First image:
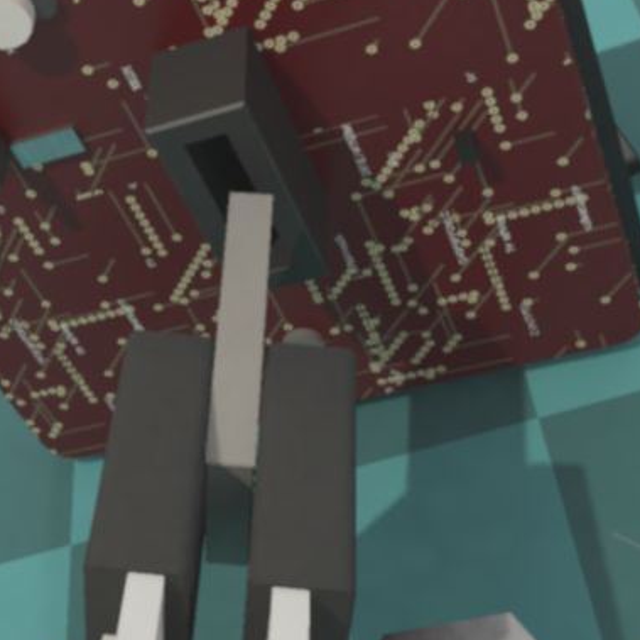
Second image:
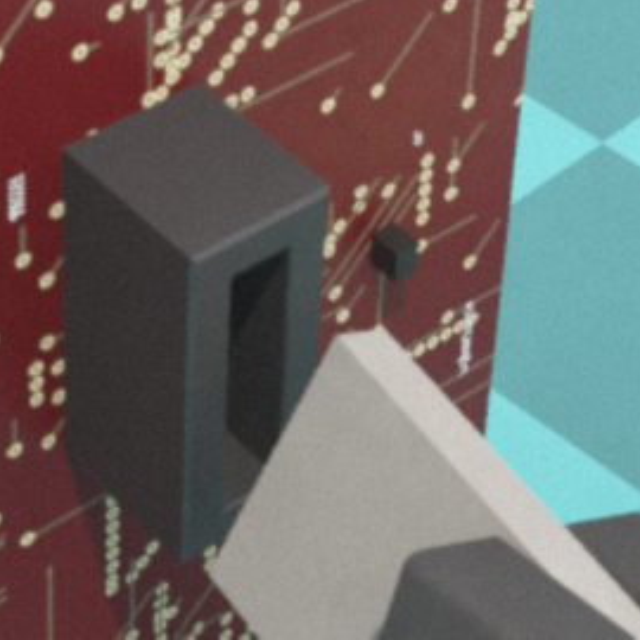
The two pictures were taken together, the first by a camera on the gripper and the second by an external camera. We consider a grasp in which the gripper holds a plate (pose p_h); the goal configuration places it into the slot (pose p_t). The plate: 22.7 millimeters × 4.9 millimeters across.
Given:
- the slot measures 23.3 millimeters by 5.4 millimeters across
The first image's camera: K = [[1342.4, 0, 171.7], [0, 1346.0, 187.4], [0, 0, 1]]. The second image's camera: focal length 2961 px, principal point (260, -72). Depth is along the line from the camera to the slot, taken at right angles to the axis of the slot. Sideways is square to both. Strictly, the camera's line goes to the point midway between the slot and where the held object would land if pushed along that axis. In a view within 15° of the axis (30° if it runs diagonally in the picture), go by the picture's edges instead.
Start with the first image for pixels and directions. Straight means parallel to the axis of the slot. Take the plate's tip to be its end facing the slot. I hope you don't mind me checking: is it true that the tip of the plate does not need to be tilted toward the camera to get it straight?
Yes
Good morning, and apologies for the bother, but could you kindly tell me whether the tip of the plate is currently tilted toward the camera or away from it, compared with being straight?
Toward
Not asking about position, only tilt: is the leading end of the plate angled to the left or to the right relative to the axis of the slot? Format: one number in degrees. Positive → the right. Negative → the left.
2
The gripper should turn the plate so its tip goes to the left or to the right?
So the tip goes to the left.
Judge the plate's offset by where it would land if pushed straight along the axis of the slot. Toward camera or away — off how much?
3.1 mm away from the camera.
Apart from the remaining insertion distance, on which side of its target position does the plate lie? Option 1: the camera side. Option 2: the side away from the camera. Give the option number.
2
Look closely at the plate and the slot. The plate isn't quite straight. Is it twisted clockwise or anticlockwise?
clockwise
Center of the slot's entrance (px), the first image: (241, 208)
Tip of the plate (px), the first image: (248, 253)
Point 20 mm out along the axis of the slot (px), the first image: (236, 332)
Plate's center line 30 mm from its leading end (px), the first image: (231, 475)
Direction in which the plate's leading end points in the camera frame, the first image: [0.10, -0.76, 0.64]
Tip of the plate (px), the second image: (293, 451)
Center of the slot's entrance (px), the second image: (256, 382)
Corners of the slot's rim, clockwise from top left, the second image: (232, 278), (291, 246), (279, 478), (223, 511)
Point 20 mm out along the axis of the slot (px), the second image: (443, 546)
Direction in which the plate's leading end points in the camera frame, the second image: [-0.57, -0.57, 0.60]
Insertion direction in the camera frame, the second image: [-0.64, -0.47, 0.61]
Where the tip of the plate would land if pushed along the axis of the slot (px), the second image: (253, 415)
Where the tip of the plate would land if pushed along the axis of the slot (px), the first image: (249, 226)
